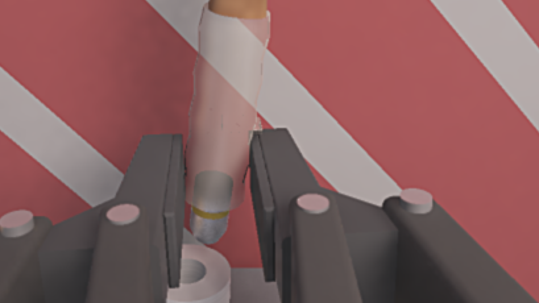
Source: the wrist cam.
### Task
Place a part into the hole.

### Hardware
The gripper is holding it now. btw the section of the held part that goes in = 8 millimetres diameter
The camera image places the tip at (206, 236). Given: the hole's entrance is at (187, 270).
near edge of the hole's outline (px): (186, 283)
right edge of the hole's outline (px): (206, 270)
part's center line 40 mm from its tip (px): (230, 59)
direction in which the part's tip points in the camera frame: [-0.13, 0.94, 0.32]
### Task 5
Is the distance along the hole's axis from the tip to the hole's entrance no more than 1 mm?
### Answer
no
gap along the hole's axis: 6.5 mm
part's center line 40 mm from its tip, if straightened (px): (212, 56)
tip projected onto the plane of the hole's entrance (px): (206, 261)
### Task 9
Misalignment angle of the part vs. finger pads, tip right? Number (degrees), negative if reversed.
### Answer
-9
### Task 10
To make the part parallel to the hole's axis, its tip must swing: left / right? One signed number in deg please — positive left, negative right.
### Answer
-5
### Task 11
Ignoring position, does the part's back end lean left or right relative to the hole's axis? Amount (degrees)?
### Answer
right, 5°
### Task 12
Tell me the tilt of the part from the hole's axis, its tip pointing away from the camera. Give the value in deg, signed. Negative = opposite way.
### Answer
2
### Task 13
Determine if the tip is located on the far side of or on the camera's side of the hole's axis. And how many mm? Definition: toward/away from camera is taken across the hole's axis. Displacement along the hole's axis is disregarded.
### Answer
far side, 3.0 mm
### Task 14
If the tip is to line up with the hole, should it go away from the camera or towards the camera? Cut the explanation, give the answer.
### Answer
towards
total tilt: 5°
